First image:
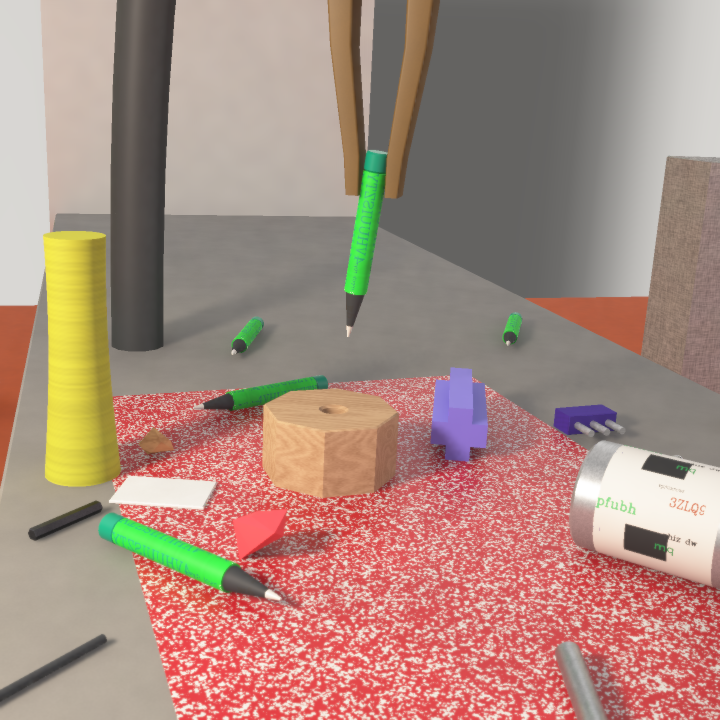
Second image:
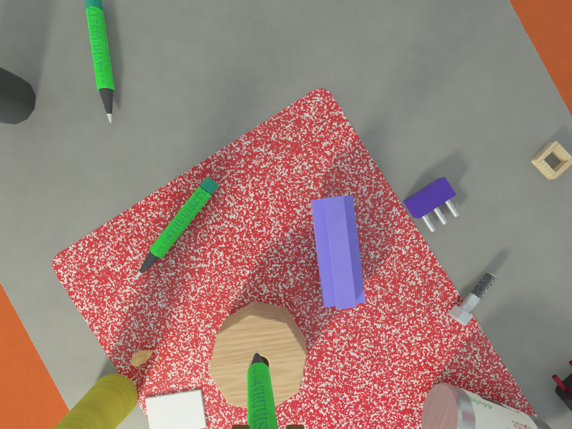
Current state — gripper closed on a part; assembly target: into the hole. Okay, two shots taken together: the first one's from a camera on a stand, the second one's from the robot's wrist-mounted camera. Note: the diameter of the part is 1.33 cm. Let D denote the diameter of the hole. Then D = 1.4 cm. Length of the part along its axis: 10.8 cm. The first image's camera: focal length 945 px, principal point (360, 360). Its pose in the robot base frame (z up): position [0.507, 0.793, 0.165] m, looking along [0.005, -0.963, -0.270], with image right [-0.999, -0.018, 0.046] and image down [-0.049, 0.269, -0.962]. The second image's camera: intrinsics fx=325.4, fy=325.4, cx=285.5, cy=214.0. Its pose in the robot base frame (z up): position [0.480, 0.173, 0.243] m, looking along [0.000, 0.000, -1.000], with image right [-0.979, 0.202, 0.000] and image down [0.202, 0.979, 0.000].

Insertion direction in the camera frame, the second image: [0.00, 0.00, 1.00]
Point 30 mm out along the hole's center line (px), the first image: (335, 358)
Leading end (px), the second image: (256, 351)
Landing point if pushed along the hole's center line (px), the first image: (345, 395)
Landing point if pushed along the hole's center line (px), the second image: (260, 331)

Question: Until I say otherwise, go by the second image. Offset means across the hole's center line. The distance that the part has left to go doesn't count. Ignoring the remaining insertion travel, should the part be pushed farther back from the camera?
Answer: Yes.

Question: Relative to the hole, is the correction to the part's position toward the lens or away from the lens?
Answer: Away from the lens

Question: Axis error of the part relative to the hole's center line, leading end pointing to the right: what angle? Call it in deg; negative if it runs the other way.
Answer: -8

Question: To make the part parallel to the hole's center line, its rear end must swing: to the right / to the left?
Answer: Left
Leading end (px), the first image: (348, 336)
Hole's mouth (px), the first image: (333, 409)
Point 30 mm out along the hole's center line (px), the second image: (256, 386)
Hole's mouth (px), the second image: (260, 366)
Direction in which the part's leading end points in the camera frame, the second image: [-0.13, -0.05, 0.99]
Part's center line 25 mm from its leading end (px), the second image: (258, 371)
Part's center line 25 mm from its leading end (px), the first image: (354, 296)

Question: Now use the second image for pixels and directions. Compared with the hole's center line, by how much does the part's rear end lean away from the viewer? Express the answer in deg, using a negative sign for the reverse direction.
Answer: +1

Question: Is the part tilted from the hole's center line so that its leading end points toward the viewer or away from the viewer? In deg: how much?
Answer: 1° toward
